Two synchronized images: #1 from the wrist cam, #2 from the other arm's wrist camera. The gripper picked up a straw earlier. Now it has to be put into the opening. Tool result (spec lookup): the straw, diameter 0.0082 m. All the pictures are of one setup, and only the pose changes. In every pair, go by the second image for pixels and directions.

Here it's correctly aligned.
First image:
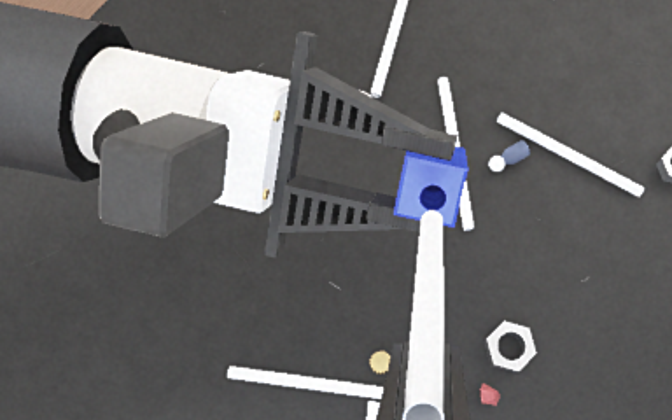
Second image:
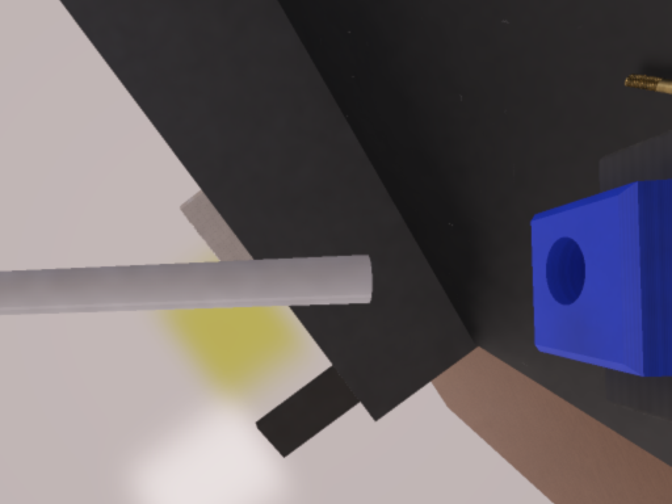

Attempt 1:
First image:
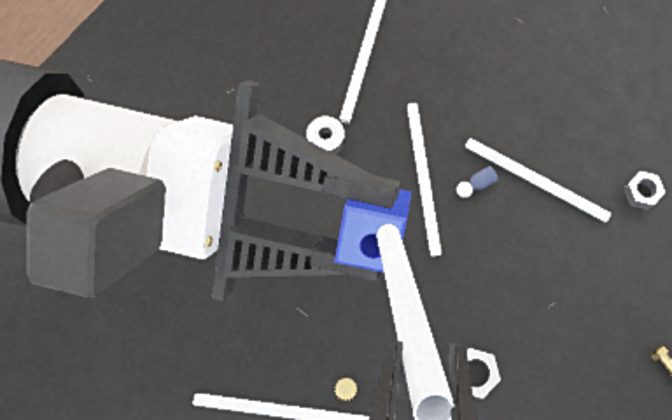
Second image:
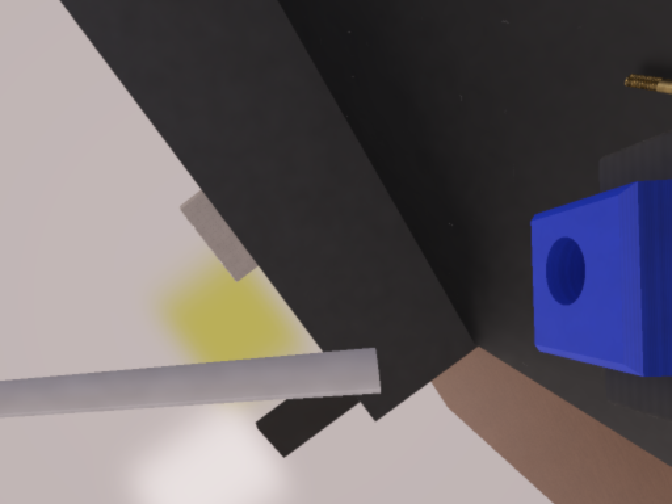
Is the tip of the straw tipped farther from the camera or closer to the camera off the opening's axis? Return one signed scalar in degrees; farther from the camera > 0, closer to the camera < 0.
-8
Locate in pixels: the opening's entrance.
(564, 271)
